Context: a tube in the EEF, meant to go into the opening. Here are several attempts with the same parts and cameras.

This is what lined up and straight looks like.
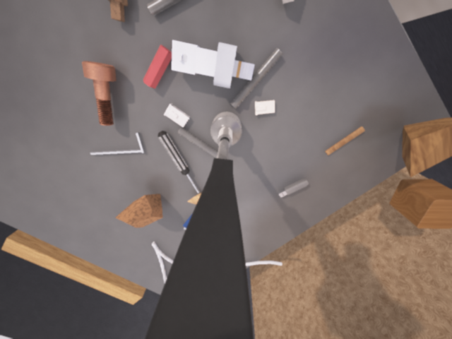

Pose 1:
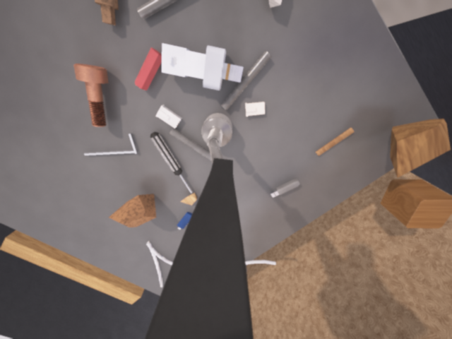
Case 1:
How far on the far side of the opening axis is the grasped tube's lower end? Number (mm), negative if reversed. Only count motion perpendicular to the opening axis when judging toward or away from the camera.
-3.9
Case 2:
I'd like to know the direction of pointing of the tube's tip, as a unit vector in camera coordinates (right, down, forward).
[-0.19, -0.48, 0.86]

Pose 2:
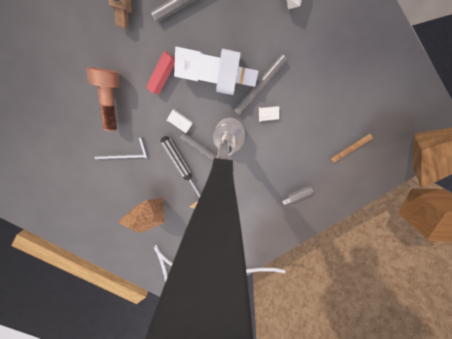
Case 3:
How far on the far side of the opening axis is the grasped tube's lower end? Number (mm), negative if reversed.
-5.4
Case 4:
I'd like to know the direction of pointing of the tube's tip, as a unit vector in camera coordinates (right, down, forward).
[0.01, -0.46, 0.89]

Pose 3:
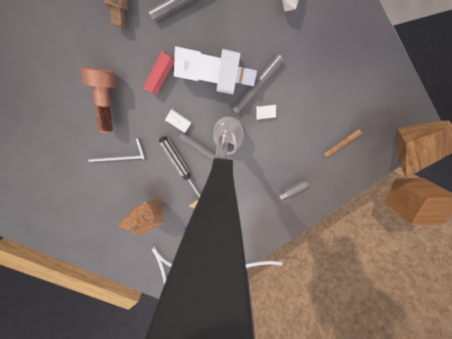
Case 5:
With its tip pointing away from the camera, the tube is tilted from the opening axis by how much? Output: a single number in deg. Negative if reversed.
-3
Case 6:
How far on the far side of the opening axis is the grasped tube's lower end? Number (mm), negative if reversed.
-9.9
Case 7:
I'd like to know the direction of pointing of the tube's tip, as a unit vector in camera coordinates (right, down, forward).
[-0.03, -0.51, 0.86]
